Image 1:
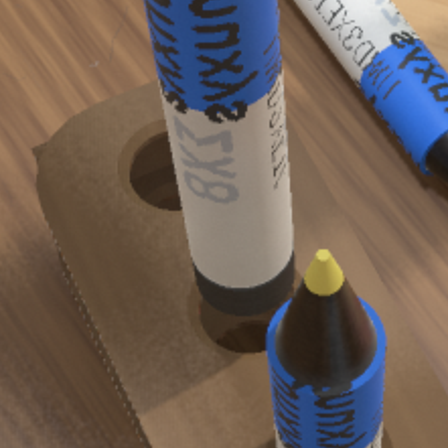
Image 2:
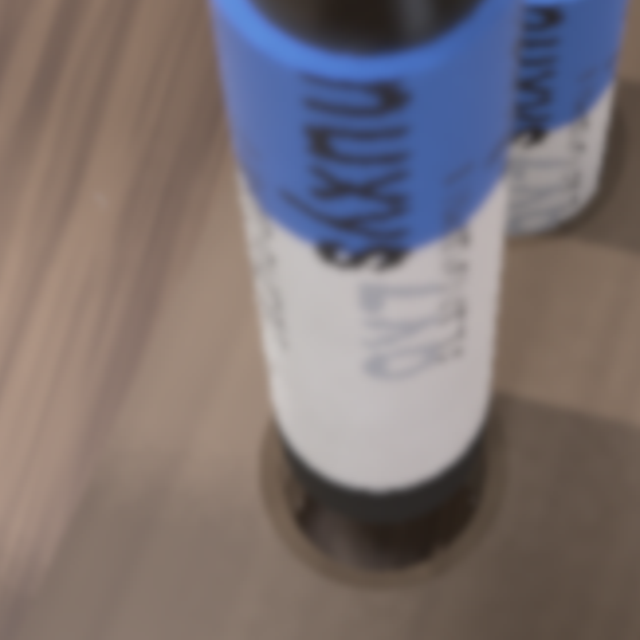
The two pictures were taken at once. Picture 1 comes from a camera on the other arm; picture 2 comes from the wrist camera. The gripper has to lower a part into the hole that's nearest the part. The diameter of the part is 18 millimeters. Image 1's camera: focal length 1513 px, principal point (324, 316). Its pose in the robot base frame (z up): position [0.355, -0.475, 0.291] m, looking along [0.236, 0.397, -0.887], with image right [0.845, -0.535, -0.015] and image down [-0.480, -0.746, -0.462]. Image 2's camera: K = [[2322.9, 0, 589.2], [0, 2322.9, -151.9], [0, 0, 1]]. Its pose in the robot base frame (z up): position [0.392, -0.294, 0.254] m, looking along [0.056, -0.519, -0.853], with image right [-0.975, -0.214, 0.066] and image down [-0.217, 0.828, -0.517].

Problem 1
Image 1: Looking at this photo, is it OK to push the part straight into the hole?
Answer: Yes. It's lined up and straight, so guide it straight in.
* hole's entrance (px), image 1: (248, 304)
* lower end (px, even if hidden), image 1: (245, 274)
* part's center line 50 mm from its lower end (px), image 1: (225, 112)
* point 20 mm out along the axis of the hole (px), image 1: (242, 250)
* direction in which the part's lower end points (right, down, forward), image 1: [0.02, 0.46, 0.89]
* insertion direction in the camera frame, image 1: [0.01, 0.46, 0.89]
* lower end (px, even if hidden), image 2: (382, 422)
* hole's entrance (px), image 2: (384, 463)
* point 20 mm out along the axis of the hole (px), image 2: (382, 394)
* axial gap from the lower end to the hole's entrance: 12 mm
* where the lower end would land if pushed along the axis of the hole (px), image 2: (384, 461)
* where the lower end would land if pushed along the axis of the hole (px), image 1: (249, 304)
